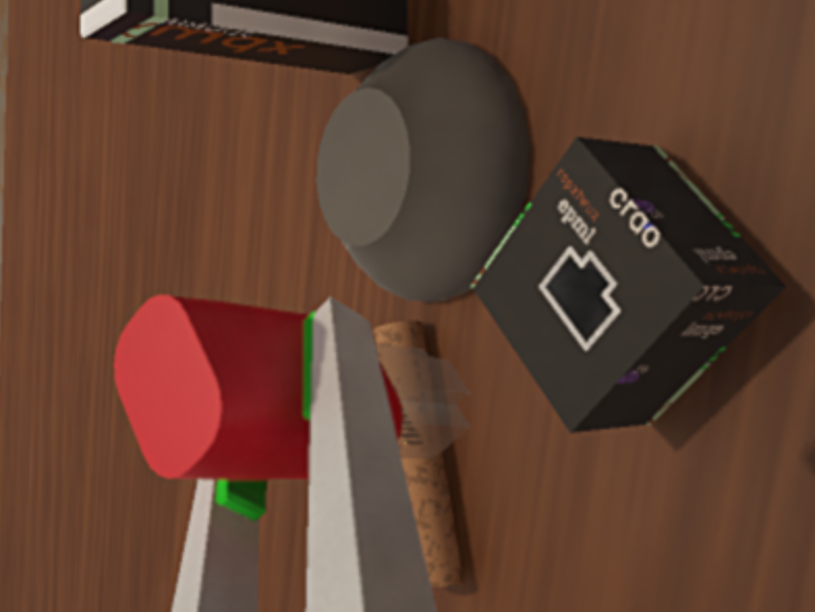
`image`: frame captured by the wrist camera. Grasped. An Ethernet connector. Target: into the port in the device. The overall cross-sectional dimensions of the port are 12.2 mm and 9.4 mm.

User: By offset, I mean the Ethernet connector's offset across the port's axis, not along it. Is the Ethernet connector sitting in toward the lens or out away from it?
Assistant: in
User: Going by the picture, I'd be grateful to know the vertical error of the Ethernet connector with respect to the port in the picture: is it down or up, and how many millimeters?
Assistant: Down, 13.4 mm
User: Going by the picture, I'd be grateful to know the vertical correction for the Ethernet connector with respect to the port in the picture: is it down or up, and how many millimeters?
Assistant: Up, 13.4 mm
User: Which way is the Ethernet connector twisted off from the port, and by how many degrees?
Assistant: Clockwise, 3°
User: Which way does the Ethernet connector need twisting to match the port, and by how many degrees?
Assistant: Counterclockwise, 3°
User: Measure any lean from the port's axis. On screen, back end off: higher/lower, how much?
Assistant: Higher, 6°
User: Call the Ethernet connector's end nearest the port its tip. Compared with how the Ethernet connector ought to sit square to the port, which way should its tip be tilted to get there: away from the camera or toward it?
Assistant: Toward it
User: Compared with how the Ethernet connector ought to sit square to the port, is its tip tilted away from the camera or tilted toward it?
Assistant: Away from the camera
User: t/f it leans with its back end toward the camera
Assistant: true
